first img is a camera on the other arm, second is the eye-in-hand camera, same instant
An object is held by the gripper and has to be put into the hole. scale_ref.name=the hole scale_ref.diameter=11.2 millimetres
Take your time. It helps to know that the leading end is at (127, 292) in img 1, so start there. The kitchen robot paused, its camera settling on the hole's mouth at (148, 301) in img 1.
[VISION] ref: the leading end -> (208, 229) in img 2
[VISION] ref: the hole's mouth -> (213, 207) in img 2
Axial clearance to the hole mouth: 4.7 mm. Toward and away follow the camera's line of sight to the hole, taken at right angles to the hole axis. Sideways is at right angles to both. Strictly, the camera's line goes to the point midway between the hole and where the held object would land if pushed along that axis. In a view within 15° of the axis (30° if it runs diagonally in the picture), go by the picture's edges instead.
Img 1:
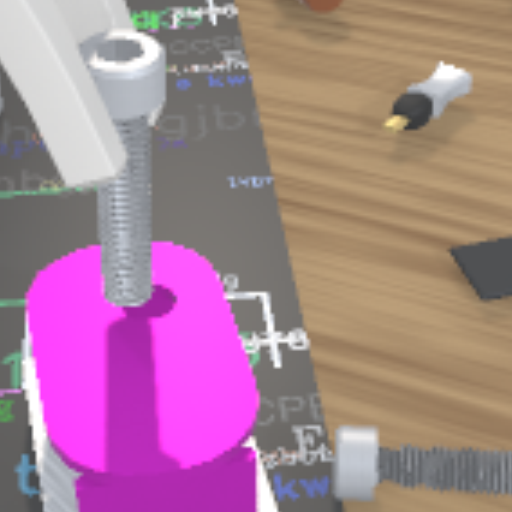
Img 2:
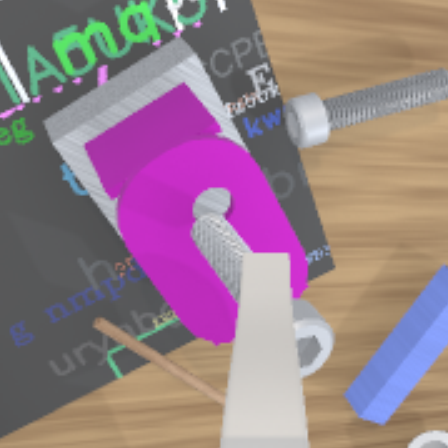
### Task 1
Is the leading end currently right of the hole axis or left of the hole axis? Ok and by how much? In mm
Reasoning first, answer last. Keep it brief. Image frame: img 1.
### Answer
Leading end at (127, 292), hole at (148, 301)
Gap along the axis ≈ 4.7 mm
Pushed straight in, it lands at (129, 310)
Its miss has a component of 19.7 px left
Scale that way ≈ 5.06 px/mm
Offset = 19.7 / 5.06 = 3.9 mm
Final answer: 3.9 mm left

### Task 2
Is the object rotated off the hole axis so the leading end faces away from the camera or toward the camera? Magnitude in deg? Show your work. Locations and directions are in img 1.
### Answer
If it were straight, the object would be seen about 51° from end-on
It's seen about 49° from end-on
Its rear end leans 51 - 49 = 2° toward the camera, so its leading end points away from the camera
Final answer: 2° away

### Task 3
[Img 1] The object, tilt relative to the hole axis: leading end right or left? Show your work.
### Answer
Leading end at (127, 292)
50 mm back along its center line: (120, 66)
If it were straight, that would be at (105, 64)
The difference has a component of 14.6 px right
At about 5.95 px/mm, that's 14.6 / 5.95 = 2.5 mm
Its rear end leans asin(2.5 / 50) = 3° that way, so its leading end points left
Final answer: Left
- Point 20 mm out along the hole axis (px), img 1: (141, 220)
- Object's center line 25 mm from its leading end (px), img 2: (248, 281)
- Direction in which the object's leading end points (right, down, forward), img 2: [-0.40, -0.53, 0.75]
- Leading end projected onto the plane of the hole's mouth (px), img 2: (203, 220)

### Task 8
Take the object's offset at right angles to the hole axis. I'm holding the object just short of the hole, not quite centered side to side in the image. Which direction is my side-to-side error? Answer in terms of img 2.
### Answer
Leftward.

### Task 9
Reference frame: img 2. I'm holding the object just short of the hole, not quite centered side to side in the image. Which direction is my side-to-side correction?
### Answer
Rightward.
